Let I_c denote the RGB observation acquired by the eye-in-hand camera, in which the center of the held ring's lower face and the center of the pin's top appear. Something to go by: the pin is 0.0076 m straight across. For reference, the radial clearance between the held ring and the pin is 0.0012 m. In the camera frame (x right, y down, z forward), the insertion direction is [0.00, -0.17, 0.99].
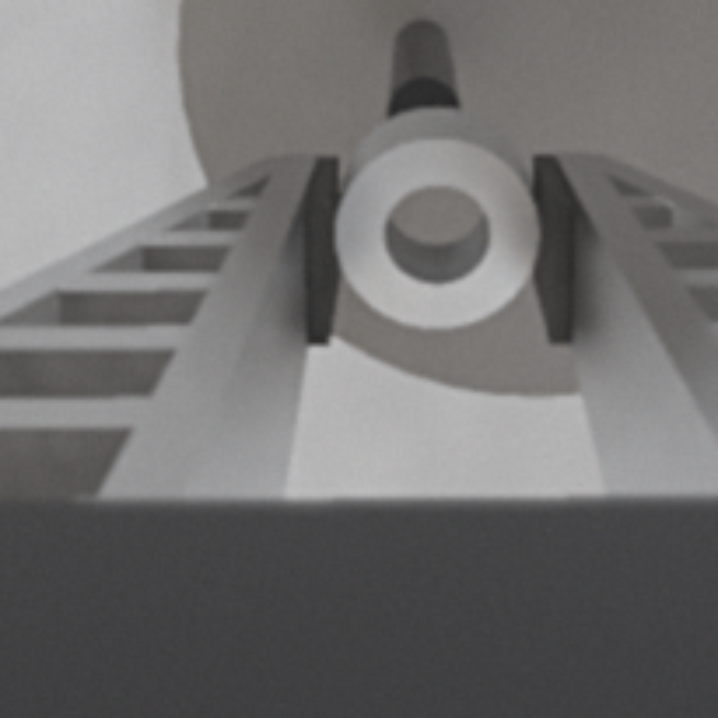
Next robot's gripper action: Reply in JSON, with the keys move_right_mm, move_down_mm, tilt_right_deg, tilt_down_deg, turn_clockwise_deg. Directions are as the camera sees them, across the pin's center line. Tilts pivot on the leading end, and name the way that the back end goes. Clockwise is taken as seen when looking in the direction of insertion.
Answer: {"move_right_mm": -1.1, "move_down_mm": -7.2, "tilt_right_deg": 0, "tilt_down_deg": -7, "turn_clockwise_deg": 0}
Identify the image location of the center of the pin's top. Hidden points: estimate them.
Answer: (424, 113)
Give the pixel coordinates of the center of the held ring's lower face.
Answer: (436, 197)
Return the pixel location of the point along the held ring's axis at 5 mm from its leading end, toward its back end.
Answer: (436, 216)
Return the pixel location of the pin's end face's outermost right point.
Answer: (461, 113)
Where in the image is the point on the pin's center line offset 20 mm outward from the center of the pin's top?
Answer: (425, 154)
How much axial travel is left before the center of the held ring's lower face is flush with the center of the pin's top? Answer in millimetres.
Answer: Can't tell exactly when looking along the axis: about 0 to 12 mm. A look from the side would help.
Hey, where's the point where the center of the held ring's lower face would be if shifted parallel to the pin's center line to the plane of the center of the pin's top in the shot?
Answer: (435, 182)
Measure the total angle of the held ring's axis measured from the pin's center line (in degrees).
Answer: 7 deg
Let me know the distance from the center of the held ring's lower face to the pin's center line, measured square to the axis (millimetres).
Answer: 7 mm
